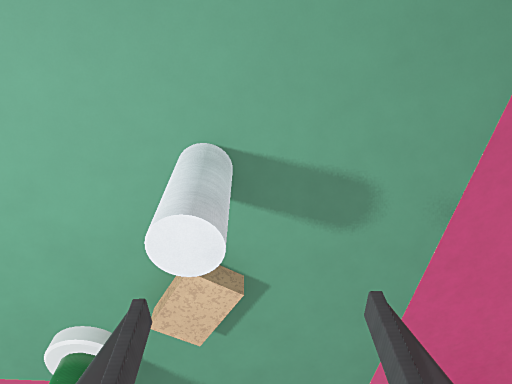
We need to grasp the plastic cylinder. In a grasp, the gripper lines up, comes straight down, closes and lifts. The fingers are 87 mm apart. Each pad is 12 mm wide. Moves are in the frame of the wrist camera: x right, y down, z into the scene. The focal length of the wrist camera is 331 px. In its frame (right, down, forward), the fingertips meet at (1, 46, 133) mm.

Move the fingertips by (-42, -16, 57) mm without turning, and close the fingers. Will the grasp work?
Yes

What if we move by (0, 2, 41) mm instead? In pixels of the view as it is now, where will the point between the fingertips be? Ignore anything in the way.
(257, 282)

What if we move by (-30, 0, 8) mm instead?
(188, 300)

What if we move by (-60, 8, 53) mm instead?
(150, 288)

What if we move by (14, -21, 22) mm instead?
(287, 244)

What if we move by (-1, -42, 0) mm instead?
(256, 201)

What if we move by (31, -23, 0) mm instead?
(335, 249)

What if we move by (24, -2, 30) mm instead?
(307, 282)
